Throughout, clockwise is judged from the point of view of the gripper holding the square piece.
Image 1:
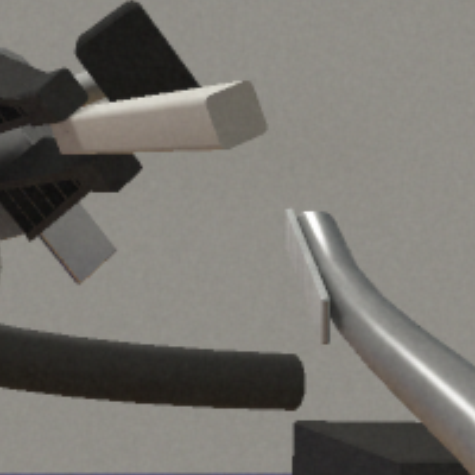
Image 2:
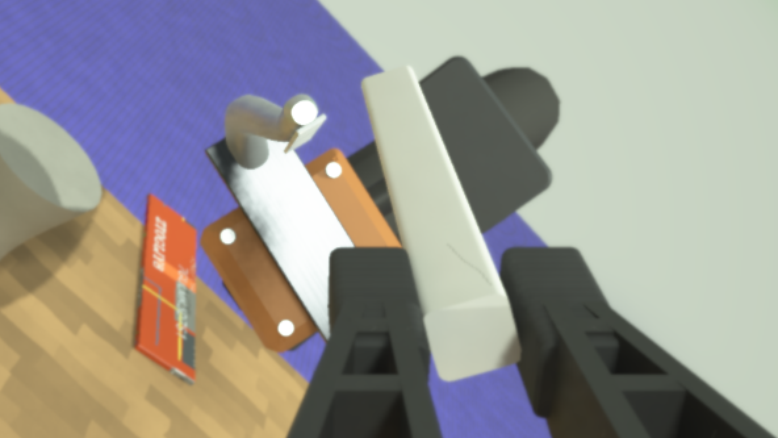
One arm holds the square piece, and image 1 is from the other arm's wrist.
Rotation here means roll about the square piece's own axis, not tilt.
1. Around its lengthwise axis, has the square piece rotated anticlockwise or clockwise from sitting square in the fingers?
anticlockwise
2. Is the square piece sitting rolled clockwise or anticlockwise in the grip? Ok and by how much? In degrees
anticlockwise, 18°
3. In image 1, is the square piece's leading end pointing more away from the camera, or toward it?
toward
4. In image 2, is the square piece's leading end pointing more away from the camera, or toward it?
away
